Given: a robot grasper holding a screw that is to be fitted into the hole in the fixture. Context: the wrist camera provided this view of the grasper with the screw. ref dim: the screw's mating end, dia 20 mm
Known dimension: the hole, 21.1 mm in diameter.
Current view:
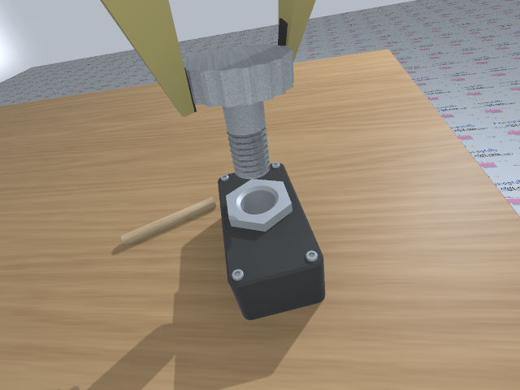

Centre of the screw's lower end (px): (252, 169)
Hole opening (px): (257, 199)
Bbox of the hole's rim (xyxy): [239, 187, 275, 212]
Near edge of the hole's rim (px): (260, 211)
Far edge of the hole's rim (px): (254, 188)
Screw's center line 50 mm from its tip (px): (238, 72)
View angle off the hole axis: 49.4 deg
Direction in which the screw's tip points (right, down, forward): [0.11, 0.80, 0.59]
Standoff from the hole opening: 2.1 cm
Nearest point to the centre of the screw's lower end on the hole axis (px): (250, 170)
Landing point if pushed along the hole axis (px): (259, 198)
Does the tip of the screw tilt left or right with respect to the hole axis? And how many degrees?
Left, 4.3 deg
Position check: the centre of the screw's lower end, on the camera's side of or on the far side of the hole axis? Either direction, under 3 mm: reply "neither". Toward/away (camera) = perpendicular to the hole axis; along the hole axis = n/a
neither
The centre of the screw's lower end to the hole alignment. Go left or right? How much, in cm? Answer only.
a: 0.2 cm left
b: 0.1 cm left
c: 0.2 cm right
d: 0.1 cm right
b
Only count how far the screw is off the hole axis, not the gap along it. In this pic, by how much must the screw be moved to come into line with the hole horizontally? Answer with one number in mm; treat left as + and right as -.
+1 mm
